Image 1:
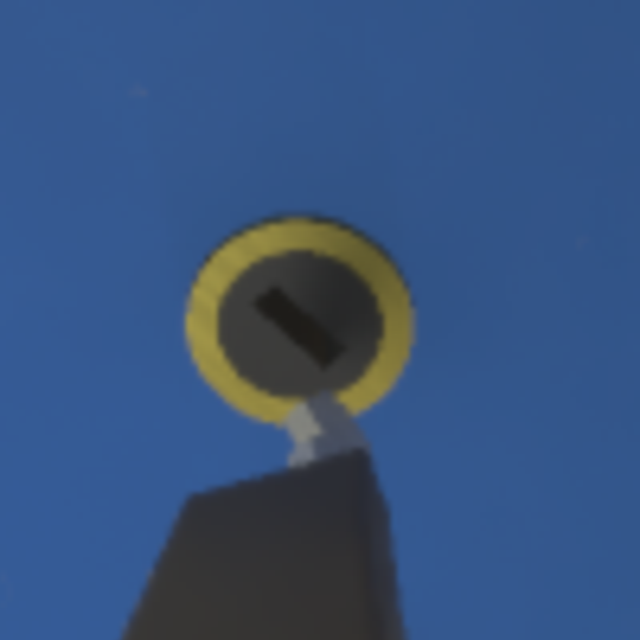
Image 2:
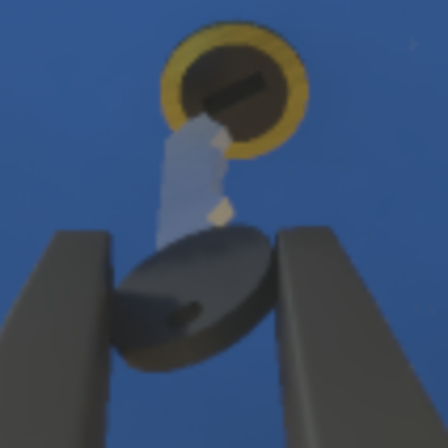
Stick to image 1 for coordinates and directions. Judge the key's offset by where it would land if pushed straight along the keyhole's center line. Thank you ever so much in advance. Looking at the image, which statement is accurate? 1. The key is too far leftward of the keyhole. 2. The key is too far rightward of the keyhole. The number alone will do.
2

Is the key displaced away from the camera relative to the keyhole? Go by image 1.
Yes

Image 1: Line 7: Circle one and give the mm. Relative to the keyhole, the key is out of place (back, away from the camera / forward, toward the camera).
Back, away from the camera, 3.7 mm

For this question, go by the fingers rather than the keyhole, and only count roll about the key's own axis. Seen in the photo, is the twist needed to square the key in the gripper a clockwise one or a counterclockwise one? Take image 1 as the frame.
It's a clockwise twist.

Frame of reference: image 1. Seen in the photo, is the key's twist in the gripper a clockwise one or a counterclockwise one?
It's a counterclockwise twist.

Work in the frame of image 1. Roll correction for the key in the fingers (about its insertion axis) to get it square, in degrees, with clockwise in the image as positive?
26°
